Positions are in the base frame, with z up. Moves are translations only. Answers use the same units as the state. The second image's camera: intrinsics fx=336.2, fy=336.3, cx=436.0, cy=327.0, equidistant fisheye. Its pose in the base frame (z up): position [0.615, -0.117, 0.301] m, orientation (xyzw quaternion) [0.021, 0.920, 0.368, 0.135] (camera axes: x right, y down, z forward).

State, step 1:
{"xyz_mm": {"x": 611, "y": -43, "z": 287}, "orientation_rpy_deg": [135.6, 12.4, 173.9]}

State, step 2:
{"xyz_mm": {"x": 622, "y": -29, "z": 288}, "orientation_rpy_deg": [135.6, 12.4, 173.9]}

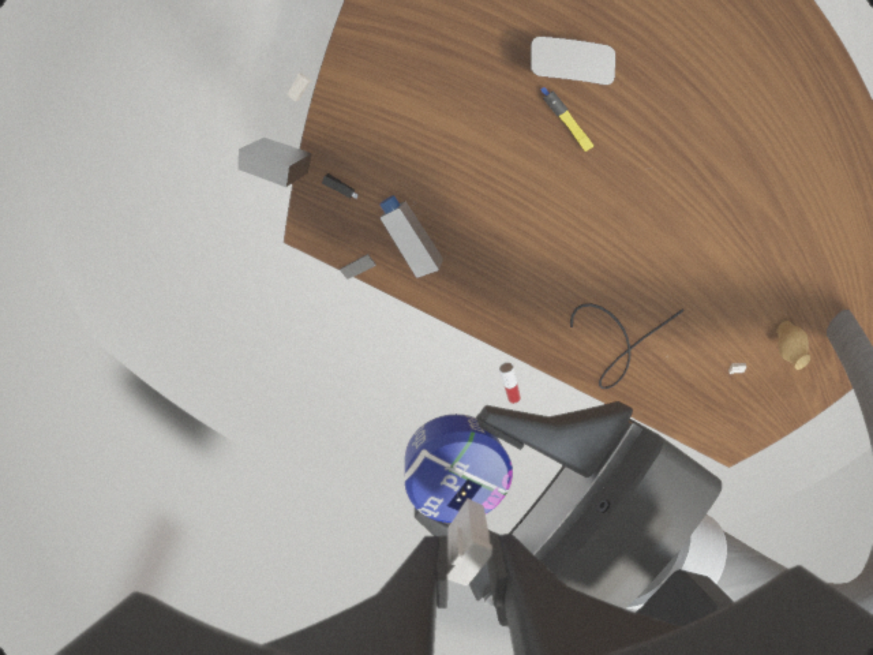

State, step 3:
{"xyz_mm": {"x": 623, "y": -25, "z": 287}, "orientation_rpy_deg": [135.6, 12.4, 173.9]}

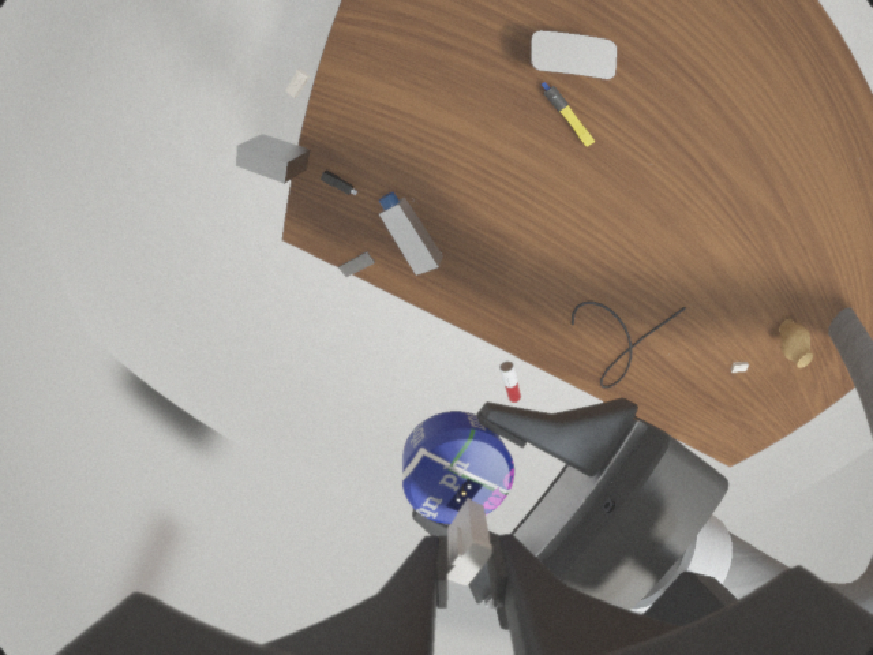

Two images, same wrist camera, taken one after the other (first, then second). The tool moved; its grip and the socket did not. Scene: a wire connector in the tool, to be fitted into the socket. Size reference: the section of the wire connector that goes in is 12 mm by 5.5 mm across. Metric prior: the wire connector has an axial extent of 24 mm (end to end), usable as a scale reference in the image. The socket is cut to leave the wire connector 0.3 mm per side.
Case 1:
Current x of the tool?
623 mm

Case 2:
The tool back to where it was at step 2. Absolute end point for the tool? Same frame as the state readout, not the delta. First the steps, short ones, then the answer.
Now at {"x": 623, "y": -25, "z": 287}
Move by {"x": -1, "y": -4, "z": 1}
x: 623 - 1 = 622
y: -25 - 4 = -29
z: 287 + 1 = 288
So: {"x": 622, "y": -29, "z": 288}
